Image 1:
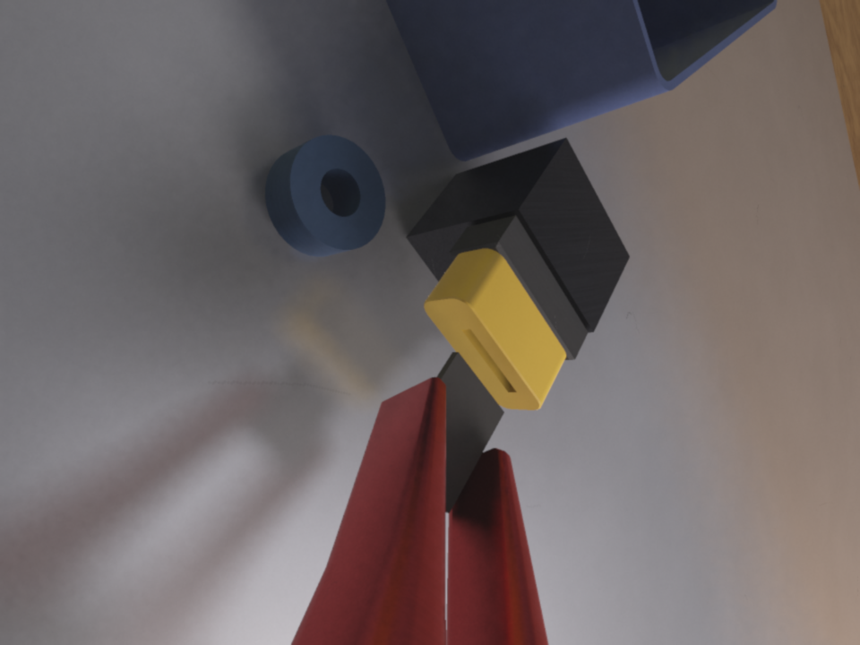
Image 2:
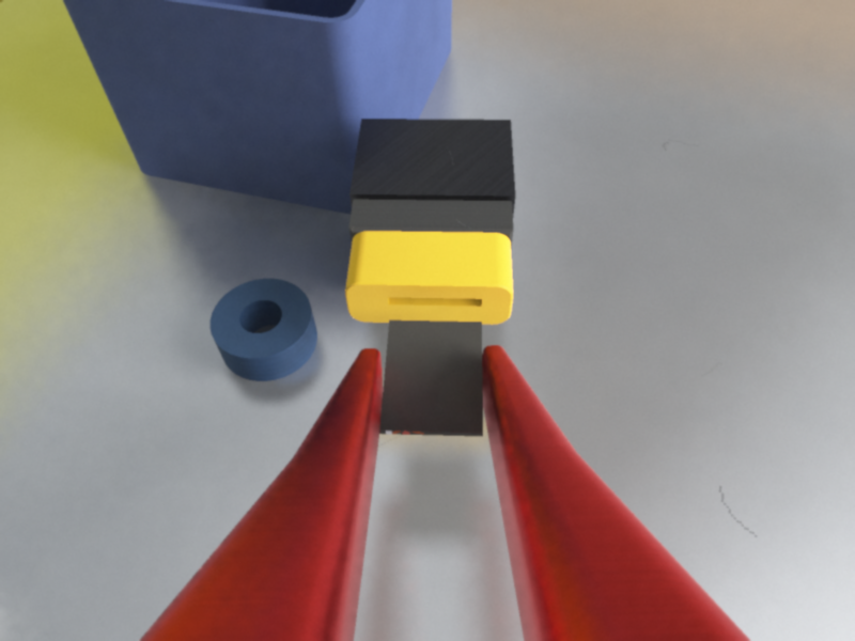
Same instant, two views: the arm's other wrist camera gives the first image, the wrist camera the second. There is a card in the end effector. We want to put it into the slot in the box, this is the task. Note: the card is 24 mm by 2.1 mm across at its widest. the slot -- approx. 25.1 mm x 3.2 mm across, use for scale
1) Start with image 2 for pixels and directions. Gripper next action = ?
It's lined up and straight, so slide it straight in.
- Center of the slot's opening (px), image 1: [490, 361]
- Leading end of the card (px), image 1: [479, 382]
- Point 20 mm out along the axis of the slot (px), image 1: [456, 420]
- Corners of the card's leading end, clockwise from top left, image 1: [452, 351], [458, 351], [504, 411], [498, 411]
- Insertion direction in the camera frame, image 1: [0.48, -0.70, 0.52]
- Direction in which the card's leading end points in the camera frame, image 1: [0.49, -0.70, 0.52]
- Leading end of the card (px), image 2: [435, 322]
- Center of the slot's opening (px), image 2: [434, 301]
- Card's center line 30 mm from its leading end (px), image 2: [431, 425]
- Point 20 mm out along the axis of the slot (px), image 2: [432, 364]
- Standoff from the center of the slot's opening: 0.007 m
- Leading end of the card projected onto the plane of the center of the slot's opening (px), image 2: [436, 301]
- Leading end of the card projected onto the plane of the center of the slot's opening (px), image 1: [490, 362]
